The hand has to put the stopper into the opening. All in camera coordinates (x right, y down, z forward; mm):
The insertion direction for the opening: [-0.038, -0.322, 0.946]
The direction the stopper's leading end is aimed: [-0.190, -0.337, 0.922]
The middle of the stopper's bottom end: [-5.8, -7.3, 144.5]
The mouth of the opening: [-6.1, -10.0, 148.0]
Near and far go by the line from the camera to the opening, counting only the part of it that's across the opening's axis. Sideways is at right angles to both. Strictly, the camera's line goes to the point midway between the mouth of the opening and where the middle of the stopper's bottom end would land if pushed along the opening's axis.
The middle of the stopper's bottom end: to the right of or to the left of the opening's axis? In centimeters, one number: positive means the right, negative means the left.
+0.02
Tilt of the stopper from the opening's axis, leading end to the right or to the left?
left
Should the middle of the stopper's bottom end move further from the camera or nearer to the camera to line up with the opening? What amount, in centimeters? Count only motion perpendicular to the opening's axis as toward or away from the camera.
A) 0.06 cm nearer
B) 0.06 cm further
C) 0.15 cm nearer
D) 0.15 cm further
C
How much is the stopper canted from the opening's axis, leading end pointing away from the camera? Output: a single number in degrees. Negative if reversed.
-1
